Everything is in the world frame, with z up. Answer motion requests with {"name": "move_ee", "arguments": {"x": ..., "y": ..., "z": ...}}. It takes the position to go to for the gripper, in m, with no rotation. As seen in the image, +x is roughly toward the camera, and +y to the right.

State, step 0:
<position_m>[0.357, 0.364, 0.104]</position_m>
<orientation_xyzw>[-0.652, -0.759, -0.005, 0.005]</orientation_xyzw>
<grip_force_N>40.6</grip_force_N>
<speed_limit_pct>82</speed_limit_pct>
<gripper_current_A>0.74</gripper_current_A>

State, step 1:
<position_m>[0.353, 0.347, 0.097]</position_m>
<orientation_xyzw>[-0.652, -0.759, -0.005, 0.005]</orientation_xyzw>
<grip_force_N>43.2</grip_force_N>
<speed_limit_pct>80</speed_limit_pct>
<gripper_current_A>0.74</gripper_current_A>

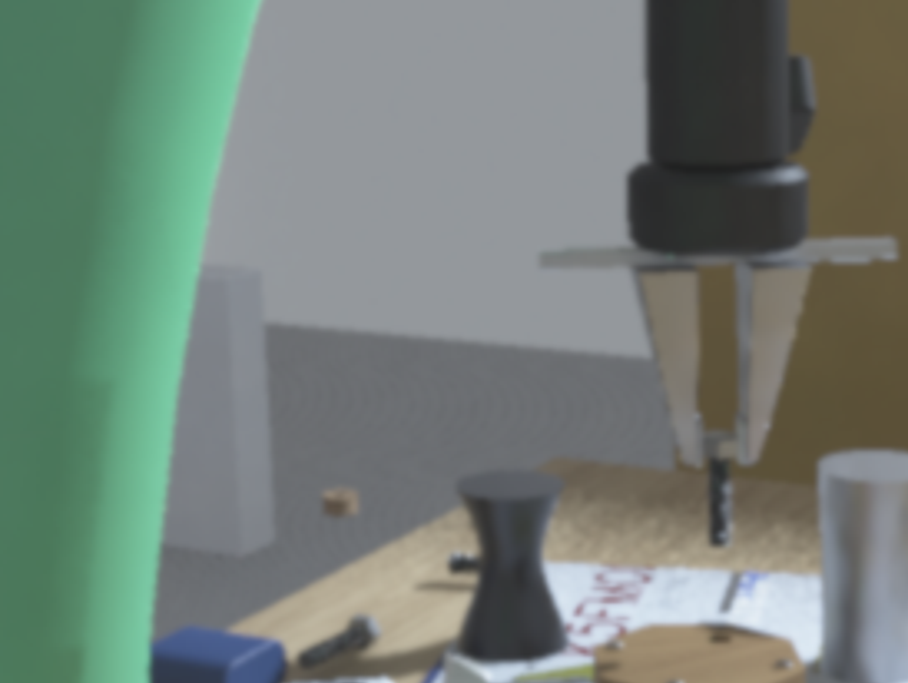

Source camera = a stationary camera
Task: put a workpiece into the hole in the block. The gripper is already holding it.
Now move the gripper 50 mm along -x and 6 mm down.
{"name": "move_ee", "arguments": {"x": 0.303, "y": 0.347, "z": 0.091}}
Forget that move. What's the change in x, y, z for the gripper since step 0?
[-0.004, -0.017, -0.007]
